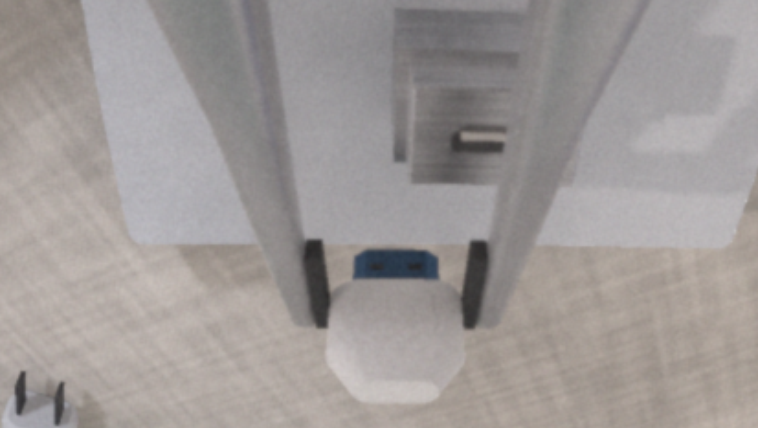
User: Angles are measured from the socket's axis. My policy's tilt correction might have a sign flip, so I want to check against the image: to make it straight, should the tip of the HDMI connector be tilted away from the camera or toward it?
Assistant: The tip should be tilted away from the camera.

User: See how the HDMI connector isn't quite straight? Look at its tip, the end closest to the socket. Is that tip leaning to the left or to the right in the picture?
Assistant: Right

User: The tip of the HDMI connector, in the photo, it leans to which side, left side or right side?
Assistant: right

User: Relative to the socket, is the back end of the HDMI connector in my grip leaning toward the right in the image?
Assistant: No

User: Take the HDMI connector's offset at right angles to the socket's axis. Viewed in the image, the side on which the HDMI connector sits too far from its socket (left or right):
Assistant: Left

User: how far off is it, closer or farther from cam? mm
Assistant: farther, 18.3 mm
